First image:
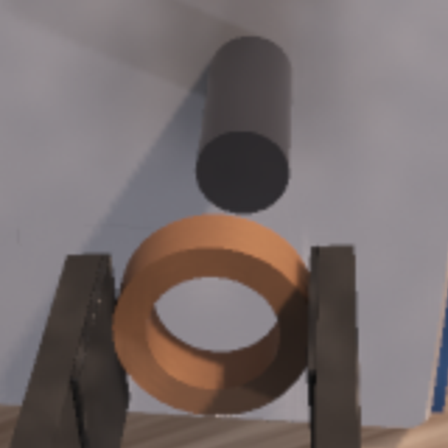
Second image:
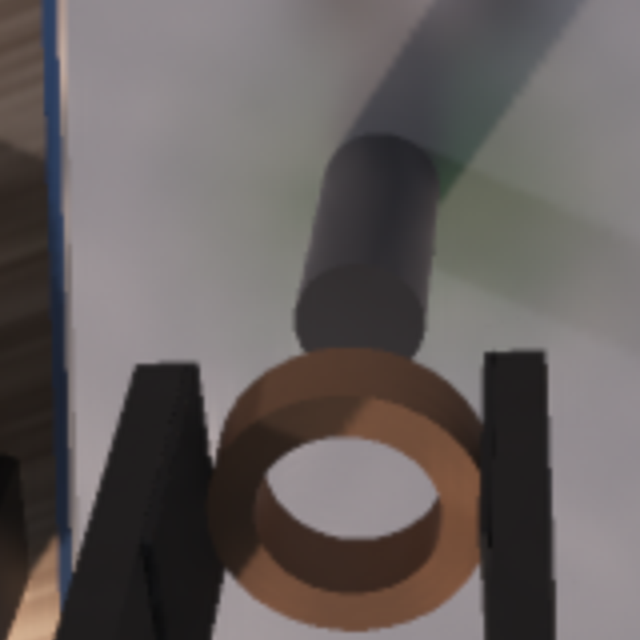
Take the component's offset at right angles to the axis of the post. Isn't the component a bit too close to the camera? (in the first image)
No
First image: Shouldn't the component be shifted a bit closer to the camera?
Yes
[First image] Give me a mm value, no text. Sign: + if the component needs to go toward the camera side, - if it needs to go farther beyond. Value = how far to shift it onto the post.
1.5
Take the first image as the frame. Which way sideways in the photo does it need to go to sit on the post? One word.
right
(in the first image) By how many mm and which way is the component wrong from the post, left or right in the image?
1.3 mm left
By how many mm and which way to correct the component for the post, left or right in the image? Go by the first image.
1.3 mm right
